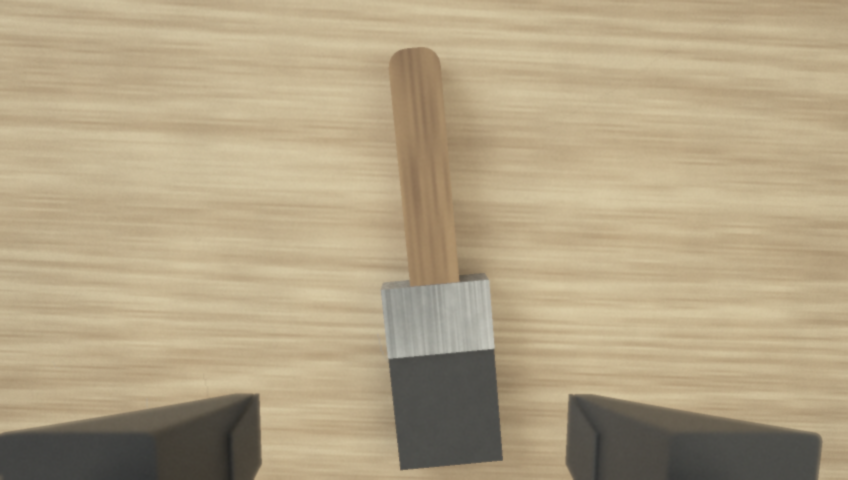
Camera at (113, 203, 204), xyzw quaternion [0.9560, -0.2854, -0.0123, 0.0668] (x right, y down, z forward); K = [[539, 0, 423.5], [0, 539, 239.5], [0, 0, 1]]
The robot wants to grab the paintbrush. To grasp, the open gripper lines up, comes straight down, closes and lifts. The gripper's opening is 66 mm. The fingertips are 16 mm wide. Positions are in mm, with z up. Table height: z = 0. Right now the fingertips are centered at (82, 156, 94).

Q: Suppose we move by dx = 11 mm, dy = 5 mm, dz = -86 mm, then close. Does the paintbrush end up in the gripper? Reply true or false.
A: true

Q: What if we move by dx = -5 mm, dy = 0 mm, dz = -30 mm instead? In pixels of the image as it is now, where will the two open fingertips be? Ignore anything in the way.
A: (277, 385) and (520, 385)

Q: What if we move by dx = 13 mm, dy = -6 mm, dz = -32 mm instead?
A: (345, 365) and (586, 366)

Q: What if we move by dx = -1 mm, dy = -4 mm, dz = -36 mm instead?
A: (304, 381) and (537, 381)
